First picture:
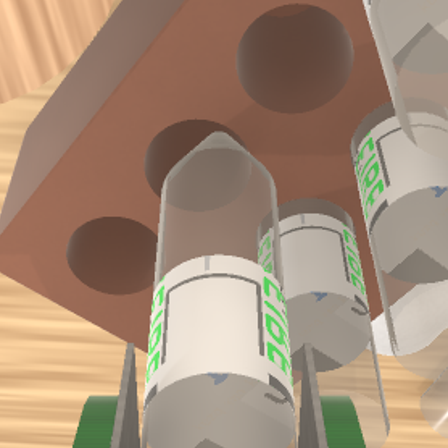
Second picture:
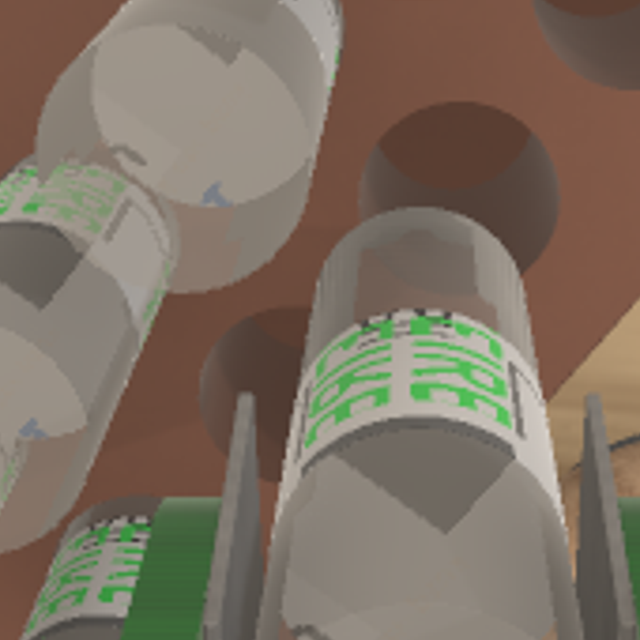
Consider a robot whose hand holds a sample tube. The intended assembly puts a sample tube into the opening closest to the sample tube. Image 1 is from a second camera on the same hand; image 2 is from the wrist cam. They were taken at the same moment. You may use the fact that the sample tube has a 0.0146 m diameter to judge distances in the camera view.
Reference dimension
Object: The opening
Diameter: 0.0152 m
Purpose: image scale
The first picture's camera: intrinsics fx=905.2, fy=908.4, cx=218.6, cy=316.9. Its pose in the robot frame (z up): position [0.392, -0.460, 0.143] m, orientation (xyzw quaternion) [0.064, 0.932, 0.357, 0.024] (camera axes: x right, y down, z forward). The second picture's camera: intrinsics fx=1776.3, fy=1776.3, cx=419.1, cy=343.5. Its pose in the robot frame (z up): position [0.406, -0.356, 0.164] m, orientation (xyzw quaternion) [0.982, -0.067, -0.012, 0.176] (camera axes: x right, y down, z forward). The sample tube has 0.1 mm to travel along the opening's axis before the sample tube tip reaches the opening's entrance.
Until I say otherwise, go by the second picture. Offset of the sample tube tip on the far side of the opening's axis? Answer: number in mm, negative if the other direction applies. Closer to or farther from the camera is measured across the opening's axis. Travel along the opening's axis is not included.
3.8
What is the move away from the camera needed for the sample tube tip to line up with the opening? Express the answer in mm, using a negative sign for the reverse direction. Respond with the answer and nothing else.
-3.8
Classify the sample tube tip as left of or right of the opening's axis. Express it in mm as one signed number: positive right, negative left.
-3.1
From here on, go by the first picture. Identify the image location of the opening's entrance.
(197, 167)
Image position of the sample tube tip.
(219, 143)
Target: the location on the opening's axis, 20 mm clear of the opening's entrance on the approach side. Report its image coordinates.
(195, 255)
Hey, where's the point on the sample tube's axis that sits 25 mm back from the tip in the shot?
(219, 256)
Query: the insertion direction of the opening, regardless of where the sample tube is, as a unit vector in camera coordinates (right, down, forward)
[0.00, -0.67, 0.74]
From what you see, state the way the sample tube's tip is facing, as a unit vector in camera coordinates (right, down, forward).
[0.00, -0.67, 0.74]
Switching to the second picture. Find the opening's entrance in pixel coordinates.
(459, 200)
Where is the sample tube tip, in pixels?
(419, 251)
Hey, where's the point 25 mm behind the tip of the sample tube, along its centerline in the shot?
(419, 371)
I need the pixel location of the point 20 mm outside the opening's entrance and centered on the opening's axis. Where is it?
(465, 285)
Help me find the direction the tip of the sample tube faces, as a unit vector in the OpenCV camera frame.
[0.00, -0.35, 0.94]
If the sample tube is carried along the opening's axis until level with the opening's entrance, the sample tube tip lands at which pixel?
(419, 251)
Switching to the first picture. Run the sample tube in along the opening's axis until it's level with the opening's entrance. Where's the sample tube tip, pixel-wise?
(219, 142)
